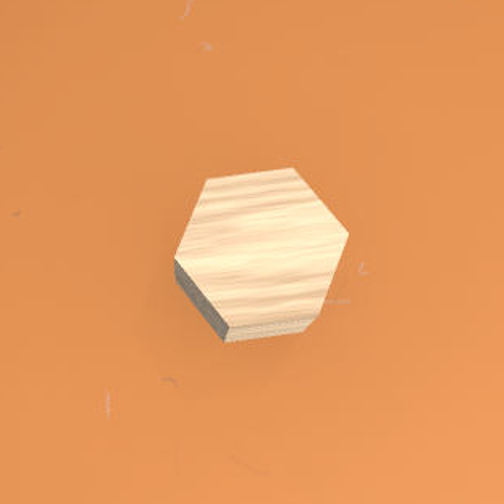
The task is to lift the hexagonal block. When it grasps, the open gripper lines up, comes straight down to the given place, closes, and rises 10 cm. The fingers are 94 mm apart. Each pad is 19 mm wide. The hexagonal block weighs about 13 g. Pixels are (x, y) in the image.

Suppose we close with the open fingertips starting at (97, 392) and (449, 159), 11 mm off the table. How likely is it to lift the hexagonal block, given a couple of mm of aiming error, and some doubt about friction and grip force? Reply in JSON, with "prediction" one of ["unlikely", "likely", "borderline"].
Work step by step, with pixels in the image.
Way in: clear.
The fingers overlap it by 14 mm from their tips.
Width at the pads: 31 mm
Once gripped, the pads press on it head-on.
Weight: about 13 g
Center of mass: (256, 258), 6 mm horizontally from the middle of where it's gripped
The pads can hold that.
Answer: {"prediction": "likely"}
